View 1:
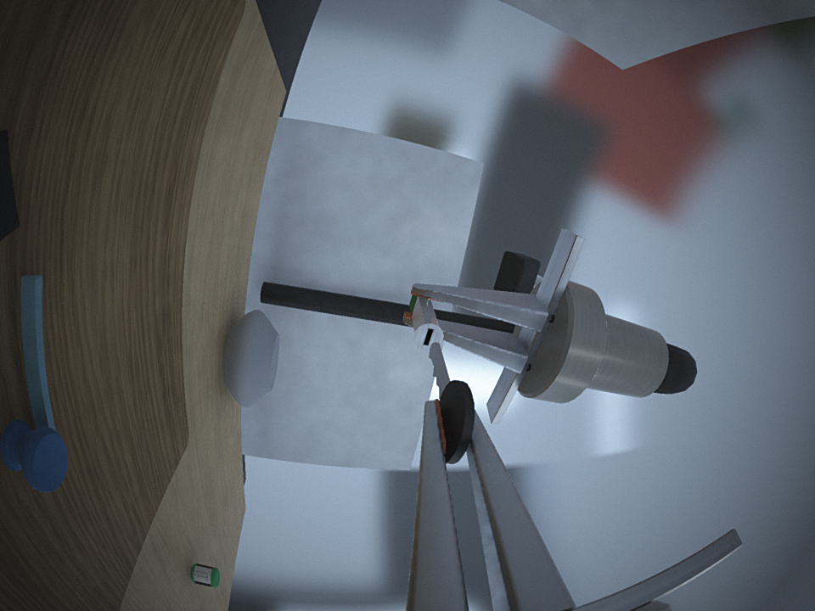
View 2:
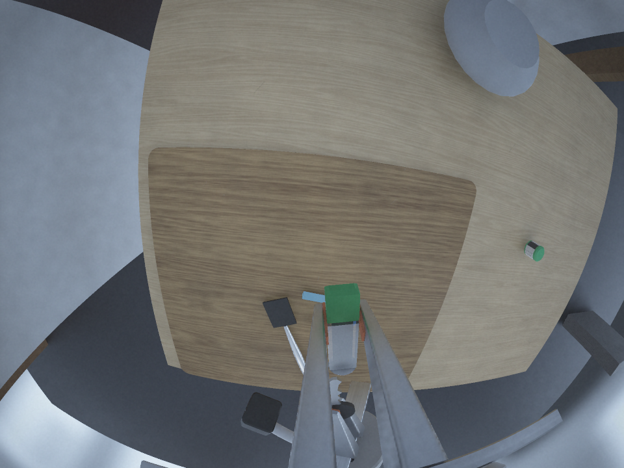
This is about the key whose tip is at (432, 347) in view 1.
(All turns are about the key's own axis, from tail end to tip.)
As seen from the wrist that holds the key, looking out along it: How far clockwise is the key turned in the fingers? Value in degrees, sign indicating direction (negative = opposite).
21
